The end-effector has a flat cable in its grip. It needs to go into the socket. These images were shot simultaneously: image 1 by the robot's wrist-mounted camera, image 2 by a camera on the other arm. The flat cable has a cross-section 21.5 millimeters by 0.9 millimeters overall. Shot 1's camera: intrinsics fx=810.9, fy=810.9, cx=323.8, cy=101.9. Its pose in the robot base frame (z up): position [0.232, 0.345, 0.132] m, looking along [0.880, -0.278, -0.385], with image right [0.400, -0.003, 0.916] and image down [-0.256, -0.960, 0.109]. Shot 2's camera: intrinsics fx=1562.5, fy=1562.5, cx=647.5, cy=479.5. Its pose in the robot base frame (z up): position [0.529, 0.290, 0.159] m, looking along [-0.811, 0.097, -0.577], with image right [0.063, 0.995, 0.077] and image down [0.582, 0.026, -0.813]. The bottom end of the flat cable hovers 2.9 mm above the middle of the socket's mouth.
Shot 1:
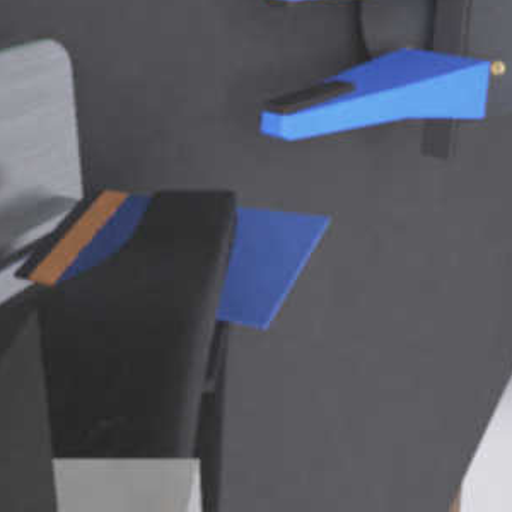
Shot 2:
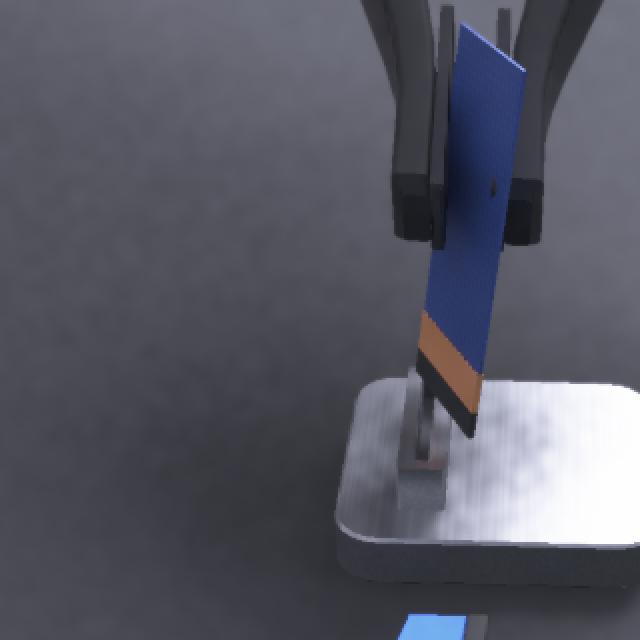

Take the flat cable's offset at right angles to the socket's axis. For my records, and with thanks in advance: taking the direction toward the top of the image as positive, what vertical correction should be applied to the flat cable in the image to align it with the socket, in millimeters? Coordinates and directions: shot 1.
-2.7 mm
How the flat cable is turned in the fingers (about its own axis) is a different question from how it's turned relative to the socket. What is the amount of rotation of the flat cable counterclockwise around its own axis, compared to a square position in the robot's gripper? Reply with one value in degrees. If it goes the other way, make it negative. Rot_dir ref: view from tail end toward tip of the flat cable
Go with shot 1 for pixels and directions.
23.7
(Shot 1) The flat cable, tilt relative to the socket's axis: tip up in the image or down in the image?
Down
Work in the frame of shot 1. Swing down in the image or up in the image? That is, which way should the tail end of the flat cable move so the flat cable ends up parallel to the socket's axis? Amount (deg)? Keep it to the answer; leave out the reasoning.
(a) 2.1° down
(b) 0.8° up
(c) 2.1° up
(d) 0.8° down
a
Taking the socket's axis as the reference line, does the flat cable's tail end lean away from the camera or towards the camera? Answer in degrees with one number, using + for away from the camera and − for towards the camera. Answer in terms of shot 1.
-8.9
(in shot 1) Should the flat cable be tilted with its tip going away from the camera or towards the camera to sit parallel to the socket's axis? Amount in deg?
Towards, 8.9°
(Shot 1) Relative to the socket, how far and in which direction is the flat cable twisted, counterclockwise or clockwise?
It's twisted 23.3° counterclockwise.
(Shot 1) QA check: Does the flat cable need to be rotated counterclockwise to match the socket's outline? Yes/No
No
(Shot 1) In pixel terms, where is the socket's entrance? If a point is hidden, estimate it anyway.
(39, 243)
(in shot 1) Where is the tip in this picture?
(54, 231)
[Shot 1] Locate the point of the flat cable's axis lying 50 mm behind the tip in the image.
(285, 267)
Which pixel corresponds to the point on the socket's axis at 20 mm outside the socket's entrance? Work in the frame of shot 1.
(130, 264)
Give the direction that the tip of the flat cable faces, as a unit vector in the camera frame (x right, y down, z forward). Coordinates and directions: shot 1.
[-0.86, -0.03, 0.51]
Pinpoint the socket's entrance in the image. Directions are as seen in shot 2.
(426, 415)
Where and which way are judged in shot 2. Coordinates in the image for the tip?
(443, 403)
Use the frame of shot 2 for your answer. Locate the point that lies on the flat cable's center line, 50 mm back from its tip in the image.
(490, 64)
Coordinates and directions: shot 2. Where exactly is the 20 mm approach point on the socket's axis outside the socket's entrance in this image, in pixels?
(425, 296)
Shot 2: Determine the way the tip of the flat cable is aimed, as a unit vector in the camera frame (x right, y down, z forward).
[-0.18, 0.86, 0.47]
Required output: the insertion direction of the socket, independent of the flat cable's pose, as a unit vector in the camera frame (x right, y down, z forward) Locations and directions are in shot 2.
[-0.08, 0.81, 0.58]
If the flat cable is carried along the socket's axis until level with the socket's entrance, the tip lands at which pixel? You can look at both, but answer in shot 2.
(443, 419)
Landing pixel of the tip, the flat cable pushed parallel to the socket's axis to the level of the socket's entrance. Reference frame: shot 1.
(41, 228)
